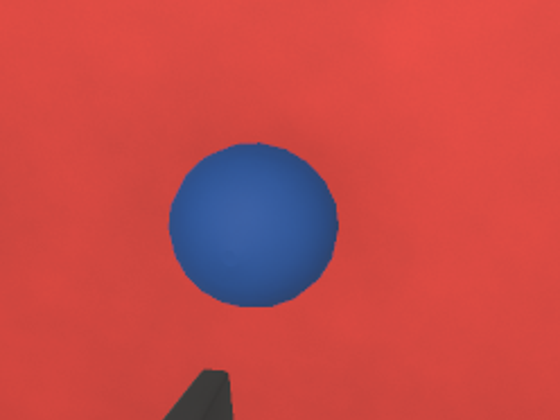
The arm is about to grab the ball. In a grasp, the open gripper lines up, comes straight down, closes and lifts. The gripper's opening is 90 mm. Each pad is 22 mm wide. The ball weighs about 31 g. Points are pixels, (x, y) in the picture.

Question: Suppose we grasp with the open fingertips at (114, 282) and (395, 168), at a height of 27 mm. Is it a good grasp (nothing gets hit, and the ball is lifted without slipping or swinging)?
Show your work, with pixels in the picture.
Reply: Way in: clear.
The fingers overlap it by 19 mm from their tips.
Width at the pads: 44 mm
Once gripped, the pads press on it about 10° from head-on.
Weight: about 31 g
Center of mass: (255, 225), 1 mm horizontally from the middle of where it's gripped
The pads can hold that.
Answer: Yes
